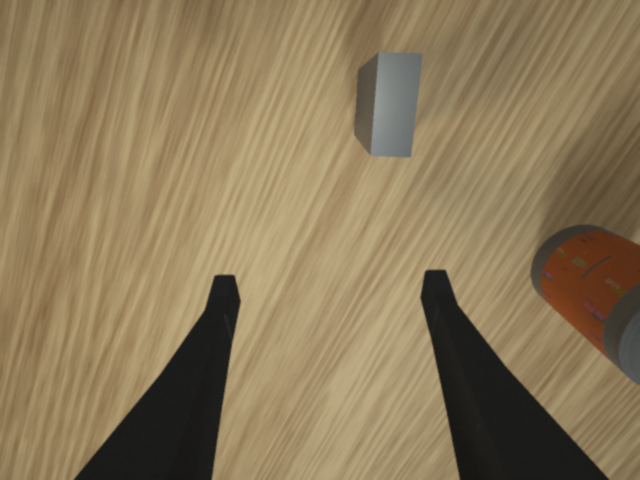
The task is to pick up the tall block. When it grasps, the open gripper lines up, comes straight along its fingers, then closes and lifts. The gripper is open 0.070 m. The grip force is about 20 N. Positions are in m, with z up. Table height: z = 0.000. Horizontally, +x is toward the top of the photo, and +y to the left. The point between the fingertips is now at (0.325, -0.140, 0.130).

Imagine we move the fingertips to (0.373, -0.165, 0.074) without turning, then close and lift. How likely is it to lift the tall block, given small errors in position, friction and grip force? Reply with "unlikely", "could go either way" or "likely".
likely

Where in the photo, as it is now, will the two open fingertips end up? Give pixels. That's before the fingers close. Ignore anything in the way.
(309, 143) and (457, 139)

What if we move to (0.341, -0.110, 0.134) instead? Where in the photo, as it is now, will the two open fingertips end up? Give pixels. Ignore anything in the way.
(151, 252) and (345, 247)

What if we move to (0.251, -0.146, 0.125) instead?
(265, 430) and (419, 427)

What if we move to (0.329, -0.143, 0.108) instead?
(255, 257) and (418, 253)

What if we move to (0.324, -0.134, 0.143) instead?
(215, 307) and (413, 303)
